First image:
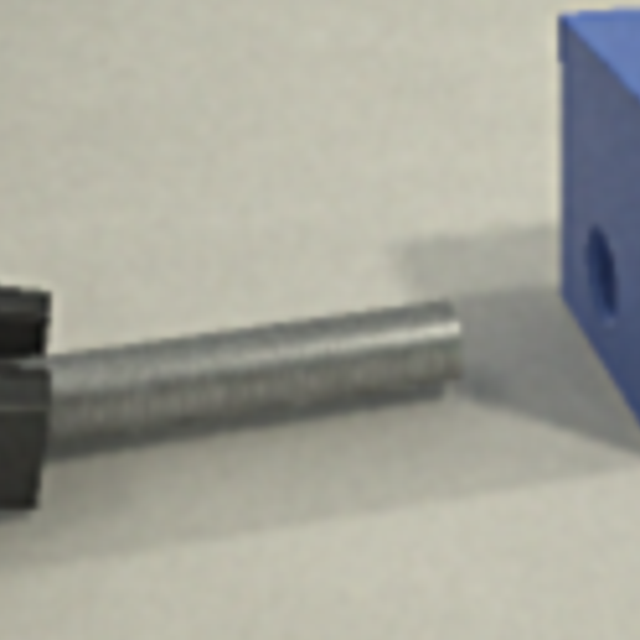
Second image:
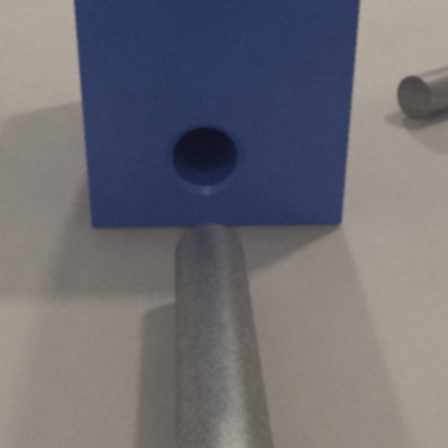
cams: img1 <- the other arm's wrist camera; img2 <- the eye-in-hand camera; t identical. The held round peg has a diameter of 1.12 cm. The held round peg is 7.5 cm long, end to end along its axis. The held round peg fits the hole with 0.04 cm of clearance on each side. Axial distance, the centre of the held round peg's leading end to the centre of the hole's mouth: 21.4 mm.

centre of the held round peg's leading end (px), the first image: (453, 339)
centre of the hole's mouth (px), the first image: (601, 276)
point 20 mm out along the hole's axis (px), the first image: (461, 294)
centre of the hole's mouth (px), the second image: (205, 160)
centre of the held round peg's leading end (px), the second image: (209, 253)
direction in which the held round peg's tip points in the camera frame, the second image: [-0.01, -0.44, 0.90]
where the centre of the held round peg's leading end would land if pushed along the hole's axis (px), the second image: (205, 192)
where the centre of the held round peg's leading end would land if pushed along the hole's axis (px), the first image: (601, 318)
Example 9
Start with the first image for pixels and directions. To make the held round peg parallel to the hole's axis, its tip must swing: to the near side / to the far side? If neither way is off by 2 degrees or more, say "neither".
neither
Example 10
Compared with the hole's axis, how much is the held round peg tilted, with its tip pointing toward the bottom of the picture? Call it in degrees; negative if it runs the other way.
0
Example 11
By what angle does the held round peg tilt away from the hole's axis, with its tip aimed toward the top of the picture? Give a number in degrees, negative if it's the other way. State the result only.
0
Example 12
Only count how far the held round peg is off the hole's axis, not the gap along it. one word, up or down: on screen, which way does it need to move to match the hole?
up
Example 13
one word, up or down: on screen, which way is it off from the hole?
down
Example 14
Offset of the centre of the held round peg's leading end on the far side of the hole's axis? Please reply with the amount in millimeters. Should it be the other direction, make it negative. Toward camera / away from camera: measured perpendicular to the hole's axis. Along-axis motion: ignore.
3.2
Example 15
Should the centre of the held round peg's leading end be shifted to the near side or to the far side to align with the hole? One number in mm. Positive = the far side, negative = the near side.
-3.2
